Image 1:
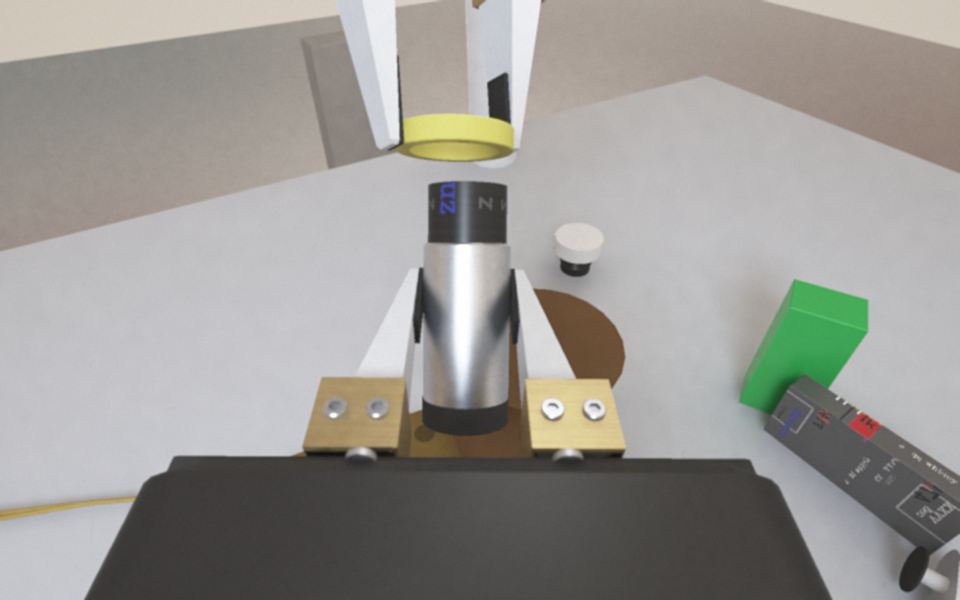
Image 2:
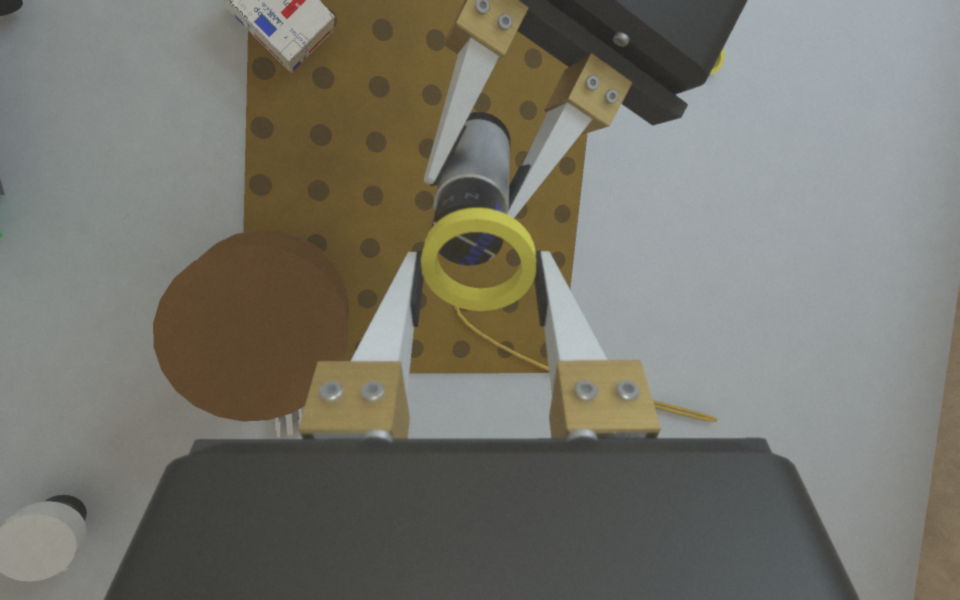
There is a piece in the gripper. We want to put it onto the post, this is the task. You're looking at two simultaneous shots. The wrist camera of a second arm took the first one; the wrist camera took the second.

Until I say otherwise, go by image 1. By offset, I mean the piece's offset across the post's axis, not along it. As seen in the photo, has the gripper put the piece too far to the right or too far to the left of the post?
It has put it too far to the left.

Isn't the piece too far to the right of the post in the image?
No

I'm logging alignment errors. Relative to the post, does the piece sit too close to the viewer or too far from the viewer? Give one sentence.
It sits too close to the viewer.

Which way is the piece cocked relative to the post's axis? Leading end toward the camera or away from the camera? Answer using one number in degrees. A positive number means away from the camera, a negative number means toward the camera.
0

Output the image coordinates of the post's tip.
(467, 186)

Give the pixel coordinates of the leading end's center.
(454, 151)

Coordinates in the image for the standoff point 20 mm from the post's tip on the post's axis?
(468, 109)

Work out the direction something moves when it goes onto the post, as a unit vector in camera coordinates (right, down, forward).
[-0.01, 1.00, 0.08]

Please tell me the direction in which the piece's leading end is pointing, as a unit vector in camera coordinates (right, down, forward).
[-0.01, 1.00, 0.08]

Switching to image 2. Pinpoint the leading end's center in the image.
(479, 255)

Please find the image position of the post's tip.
(467, 236)

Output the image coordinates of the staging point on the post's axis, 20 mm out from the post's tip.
(461, 280)

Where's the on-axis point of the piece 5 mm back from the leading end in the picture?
(478, 266)

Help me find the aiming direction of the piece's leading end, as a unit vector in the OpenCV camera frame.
[0.06, -0.65, 0.76]

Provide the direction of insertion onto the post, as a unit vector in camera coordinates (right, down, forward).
[0.06, -0.65, 0.76]

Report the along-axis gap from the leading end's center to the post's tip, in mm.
9

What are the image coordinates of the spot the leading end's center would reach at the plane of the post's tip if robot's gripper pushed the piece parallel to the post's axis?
(481, 238)

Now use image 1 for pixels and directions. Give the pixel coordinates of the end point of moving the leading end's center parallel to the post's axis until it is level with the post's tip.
(454, 185)

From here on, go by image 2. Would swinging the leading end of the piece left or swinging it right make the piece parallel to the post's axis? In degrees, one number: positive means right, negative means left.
0
